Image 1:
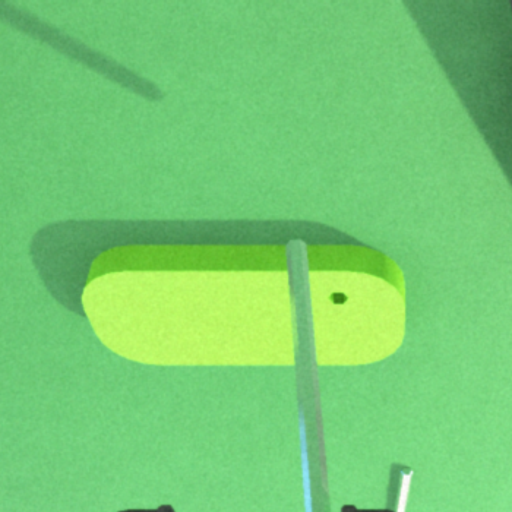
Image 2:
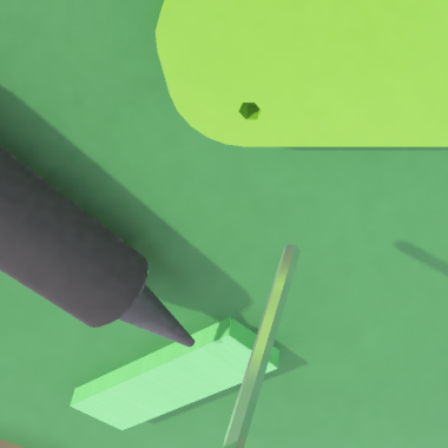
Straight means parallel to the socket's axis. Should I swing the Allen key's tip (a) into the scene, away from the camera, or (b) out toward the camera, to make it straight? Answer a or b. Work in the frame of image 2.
b

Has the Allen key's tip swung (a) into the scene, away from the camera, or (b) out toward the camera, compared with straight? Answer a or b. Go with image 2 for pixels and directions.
a

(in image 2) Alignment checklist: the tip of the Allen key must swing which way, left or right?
left

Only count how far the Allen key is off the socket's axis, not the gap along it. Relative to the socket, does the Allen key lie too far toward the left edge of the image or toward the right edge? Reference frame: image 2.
It lies too far toward the right edge.

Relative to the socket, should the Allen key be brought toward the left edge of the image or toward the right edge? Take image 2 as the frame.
It should be brought toward the left edge.

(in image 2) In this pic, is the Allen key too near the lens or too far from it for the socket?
Too far

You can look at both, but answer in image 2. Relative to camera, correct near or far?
Near

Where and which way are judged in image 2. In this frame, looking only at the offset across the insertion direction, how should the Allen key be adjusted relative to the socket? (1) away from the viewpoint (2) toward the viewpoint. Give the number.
2
